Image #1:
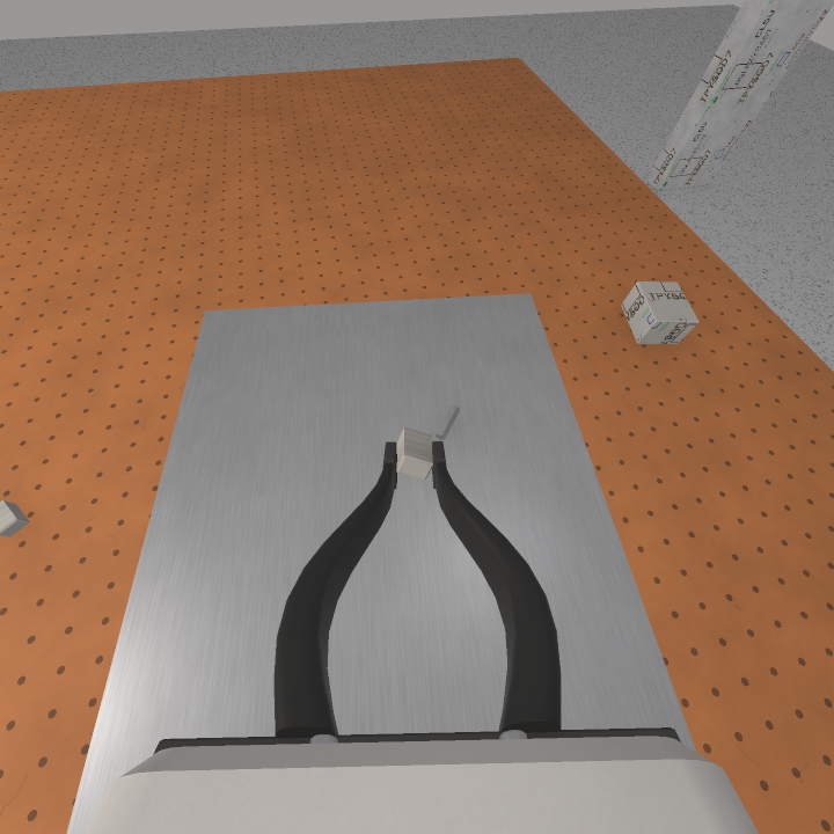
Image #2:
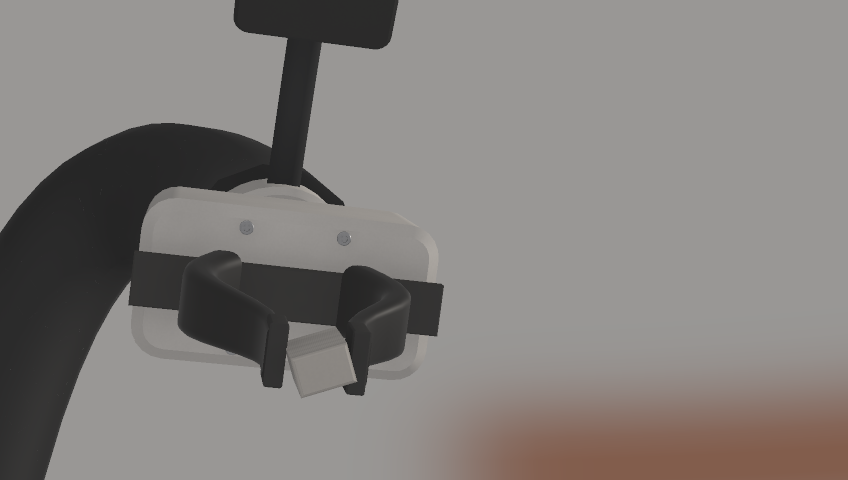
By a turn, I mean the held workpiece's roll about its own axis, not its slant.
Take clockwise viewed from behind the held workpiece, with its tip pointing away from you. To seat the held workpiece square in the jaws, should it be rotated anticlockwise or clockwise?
anticlockwise

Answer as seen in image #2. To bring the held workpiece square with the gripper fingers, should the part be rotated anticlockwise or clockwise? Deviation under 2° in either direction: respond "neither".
clockwise

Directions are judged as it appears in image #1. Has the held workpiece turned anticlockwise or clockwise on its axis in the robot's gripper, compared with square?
clockwise
